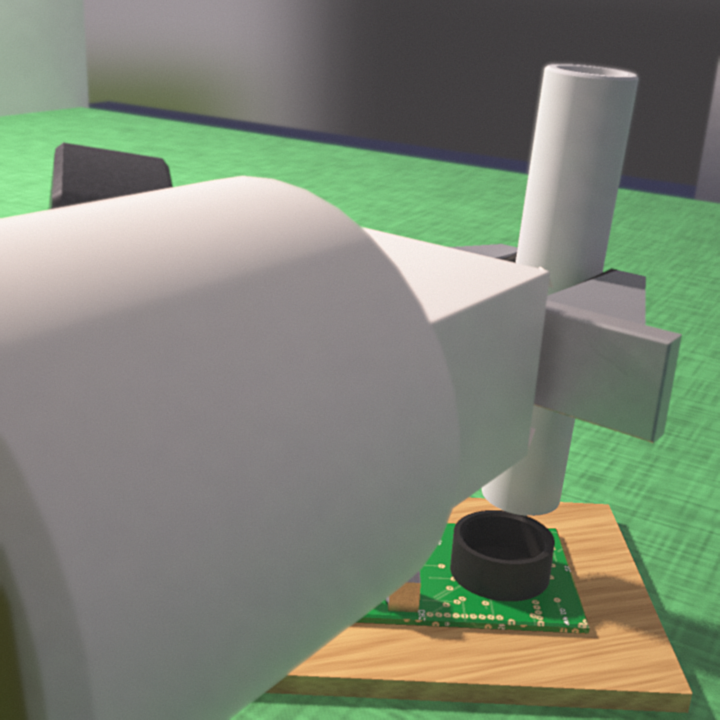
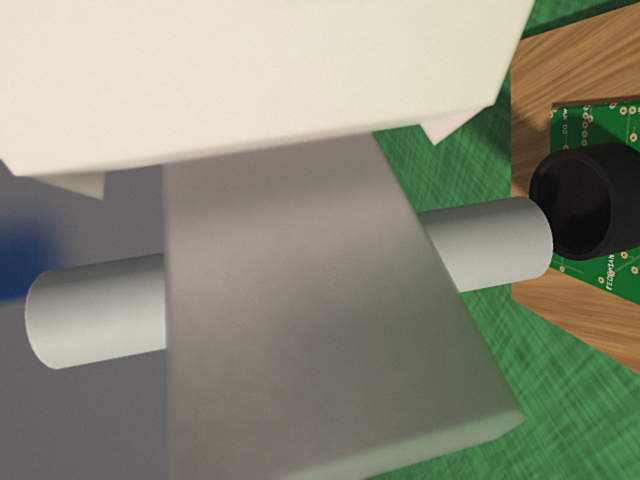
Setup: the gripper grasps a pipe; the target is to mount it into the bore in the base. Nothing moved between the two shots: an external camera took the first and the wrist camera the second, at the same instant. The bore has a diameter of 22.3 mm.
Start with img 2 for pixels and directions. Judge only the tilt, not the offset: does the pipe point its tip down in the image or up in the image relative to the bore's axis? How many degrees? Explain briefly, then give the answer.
Tip at [522, 237]
50 mm back along its center line: [330, 271]
If it were straight, that would be at [332, 277]
The difference has a component of 6.9 px up in the image
At about 4.28 px/mm, that's 6.9 / 4.28 = 1.6 mm
Its back end leans asin(1.6 / 50) = 2° that way, so its tip points down in the image
=> down, 2°

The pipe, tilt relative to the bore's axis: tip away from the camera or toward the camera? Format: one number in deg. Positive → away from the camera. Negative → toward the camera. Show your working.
Tip at [522, 237]
50 mm back along its center line: [330, 271]
If it were straight, that would be at [332, 277]
The difference has a component of 0.8 px away from the camera
At about 0.73 px/mm, that's 0.8 / 0.73 = 1.1 mm
Its back end leans asin(1.1 / 50) = 1° that way, so its tip points toward the camera
=> -1

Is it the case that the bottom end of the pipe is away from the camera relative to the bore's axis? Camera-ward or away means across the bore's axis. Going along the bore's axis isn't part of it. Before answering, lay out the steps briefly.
Img 2: tip at [522, 237], bore at [567, 206]
Img 1: tip at [520, 494], bore at [504, 535]
Let g be the gap along the axis, d the offset away from img 2's camera, and s the offset downward in img 2
s ≈ 5.4 mm
In img 2 it looks 10.8 mm out along the axis: 0.76 g + 0.65 d - 0.02 s = 10.8
In img 1 it looks 3.2 mm across the axis (right is positive): 0.85 d - 0.52 s = 3.2
Solving: g = 8.3 mm, d = 7.1 mm
=> yes
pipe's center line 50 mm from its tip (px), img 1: [549, 322]
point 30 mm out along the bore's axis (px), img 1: [516, 434]
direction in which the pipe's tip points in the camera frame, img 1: [-0.08, 0.92, 0.39]
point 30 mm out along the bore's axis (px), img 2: [452, 229]
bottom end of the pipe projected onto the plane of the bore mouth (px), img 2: [552, 231]
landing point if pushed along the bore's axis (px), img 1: [517, 521]
